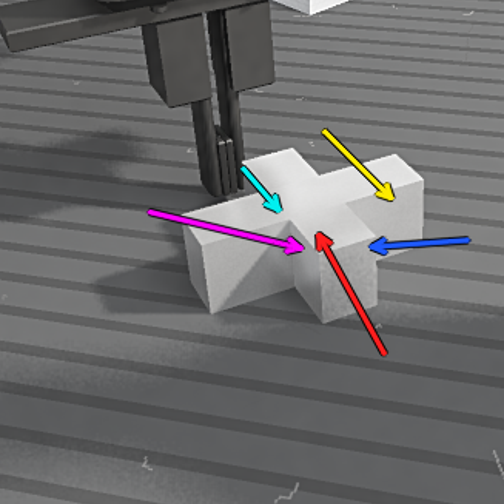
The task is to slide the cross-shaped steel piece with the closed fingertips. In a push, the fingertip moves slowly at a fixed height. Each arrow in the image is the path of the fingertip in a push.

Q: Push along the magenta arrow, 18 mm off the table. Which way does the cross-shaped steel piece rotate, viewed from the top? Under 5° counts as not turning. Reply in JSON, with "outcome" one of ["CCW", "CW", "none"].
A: {"outcome": "CCW"}
